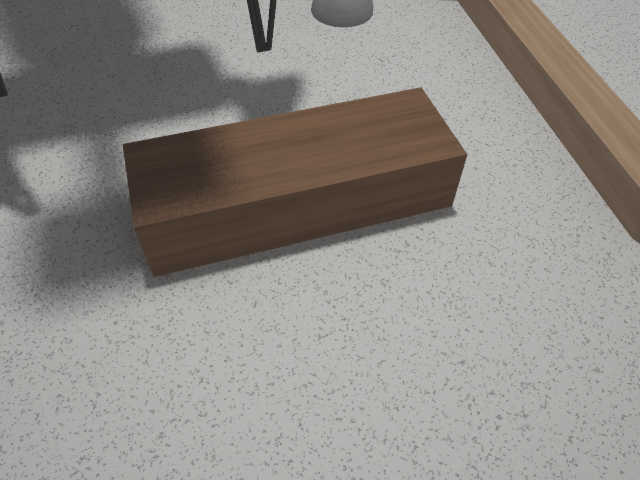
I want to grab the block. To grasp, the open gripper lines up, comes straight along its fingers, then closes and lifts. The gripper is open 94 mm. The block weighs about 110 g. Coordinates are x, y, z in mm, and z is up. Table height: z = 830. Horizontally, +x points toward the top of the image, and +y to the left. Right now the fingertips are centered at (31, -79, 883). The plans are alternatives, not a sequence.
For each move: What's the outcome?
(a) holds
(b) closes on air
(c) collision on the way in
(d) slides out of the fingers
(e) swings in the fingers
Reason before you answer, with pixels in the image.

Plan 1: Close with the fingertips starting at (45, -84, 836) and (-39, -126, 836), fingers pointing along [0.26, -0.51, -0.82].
Open fingertips: (181, 141) and (259, 295)
Their height above the table: 6 mm
Way in: clear.
The fingers overlap it by 32 mm from their tips.
Width at the pads: 47 mm
Once gripped, the pads press on it about 10° from head-on.
Weight: about 110 g
Center of mass: (295, 176)
The pads can hold that.
Answer: a

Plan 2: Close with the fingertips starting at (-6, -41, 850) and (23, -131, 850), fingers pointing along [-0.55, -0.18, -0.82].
Open fingertips: (42, 203) and (277, 153)
Their height above the table: 20 mm
Way in: a finger hits the block at (277, 116).
Answer: c

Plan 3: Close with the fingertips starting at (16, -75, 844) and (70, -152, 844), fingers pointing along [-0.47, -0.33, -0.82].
Open fingertips: (144, 173) and (326, 94)
Their height above the table: 14 mm
Way in: a finger hits the block at (128, 160).
Answer: c

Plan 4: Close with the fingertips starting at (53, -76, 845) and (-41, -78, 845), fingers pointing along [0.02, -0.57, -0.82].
Open fingertips: (161, 116) and (121, 287)
Their height above the table: 15 mm
Way in: clear.
The fingers overlap it by 13 mm from their tips.
They meet a corner or a slope.
That's too steep for friction to hold.
Answer: d

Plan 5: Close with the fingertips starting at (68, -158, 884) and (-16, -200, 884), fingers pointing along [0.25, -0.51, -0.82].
Open fingertips: (343, 21) and (475, 160)
Their height above the table: 54 mm
Way in: clear.
Between the pads: nothing. They close 26 mm short of it.
Answer: b
